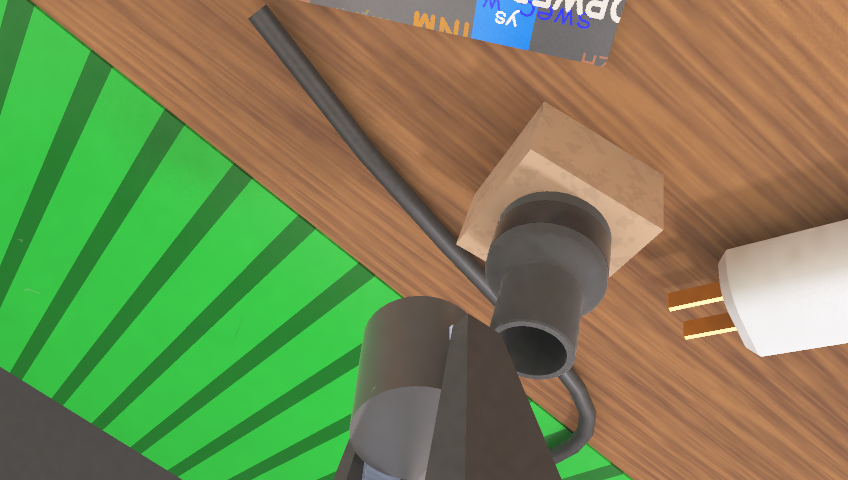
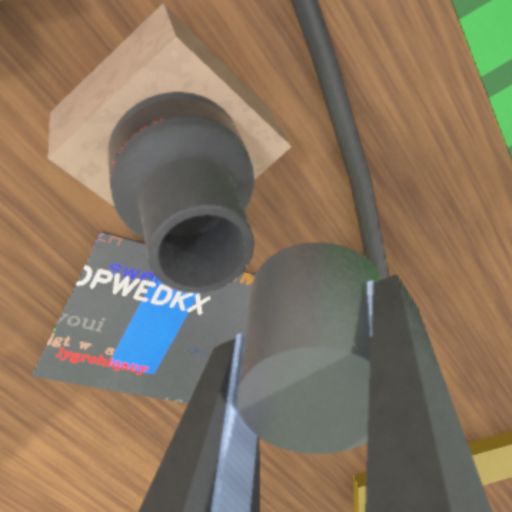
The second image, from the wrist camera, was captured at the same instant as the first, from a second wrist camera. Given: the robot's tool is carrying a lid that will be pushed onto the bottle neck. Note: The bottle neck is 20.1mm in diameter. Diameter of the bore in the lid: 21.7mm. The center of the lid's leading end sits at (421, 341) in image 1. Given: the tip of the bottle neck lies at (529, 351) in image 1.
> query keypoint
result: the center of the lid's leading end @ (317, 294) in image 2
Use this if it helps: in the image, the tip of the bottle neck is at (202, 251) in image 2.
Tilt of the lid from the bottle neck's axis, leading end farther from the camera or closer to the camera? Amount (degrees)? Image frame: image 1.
farther, 11.1 degrees
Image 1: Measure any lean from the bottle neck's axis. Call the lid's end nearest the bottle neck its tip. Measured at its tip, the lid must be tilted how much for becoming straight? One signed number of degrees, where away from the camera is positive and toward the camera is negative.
-11.1°
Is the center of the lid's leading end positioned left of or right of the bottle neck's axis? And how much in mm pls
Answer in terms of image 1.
left, 24 mm
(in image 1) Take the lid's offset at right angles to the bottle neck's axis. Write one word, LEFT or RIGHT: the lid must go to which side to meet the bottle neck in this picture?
RIGHT
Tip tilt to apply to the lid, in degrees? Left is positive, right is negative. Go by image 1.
-13.5°
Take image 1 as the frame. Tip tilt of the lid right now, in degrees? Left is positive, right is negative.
+13.5°
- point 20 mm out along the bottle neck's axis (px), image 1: (514, 427)
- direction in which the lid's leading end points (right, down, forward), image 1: [0.02, -0.53, 0.85]
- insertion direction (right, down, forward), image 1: [0.28, -0.63, 0.72]
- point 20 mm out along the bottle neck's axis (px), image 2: (221, 321)
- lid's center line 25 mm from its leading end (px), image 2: (316, 395)
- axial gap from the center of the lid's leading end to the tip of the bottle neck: 5 mm
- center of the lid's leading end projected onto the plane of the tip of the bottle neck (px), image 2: (310, 278)
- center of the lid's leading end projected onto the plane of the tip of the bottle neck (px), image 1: (427, 325)
